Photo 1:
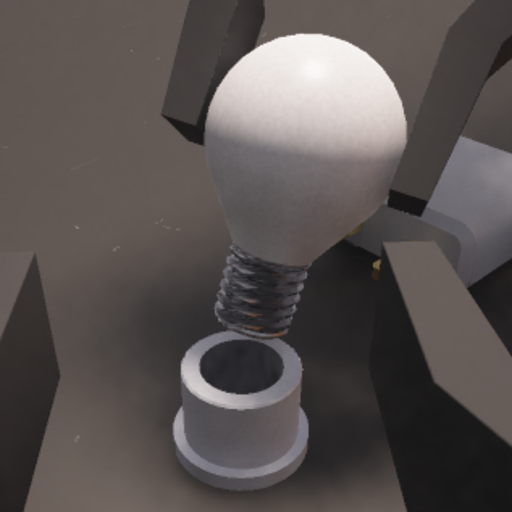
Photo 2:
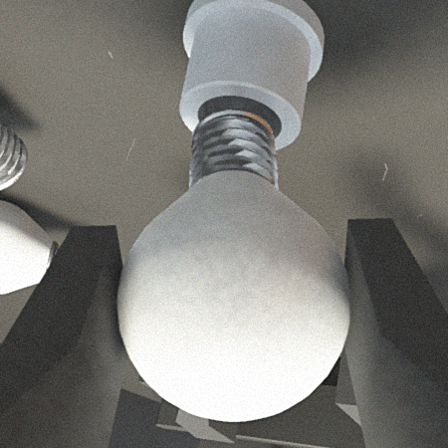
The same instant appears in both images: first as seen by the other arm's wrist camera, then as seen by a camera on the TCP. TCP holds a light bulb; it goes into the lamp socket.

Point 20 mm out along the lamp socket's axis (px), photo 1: (242, 269)
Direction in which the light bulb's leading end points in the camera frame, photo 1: [-0.25, 0.87, 0.42]
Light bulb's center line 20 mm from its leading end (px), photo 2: (234, 234)
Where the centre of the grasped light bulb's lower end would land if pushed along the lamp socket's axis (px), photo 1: (250, 350)
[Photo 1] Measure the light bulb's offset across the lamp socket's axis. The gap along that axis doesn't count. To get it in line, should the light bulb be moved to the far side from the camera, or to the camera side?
To the camera side, 4 mm.
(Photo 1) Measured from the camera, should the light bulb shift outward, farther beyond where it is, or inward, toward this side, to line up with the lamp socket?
Inward
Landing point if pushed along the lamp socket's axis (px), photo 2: (239, 106)
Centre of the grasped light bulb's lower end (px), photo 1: (250, 321)
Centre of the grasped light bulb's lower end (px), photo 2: (233, 140)
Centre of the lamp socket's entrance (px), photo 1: (241, 365)
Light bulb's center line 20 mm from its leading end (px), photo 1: (282, 214)
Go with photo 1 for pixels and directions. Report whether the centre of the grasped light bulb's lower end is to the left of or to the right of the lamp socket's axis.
Right
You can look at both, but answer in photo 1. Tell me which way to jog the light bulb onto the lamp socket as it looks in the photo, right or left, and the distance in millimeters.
Left, 2 millimeters
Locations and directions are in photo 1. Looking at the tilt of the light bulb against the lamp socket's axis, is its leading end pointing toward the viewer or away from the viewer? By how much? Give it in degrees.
12° toward
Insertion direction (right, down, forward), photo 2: [0.15, -0.94, 0.29]
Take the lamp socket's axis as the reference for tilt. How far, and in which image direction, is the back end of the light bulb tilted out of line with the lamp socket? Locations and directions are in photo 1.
14° to the right
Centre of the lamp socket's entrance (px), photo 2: (239, 122)
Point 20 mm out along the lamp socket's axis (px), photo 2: (221, 226)
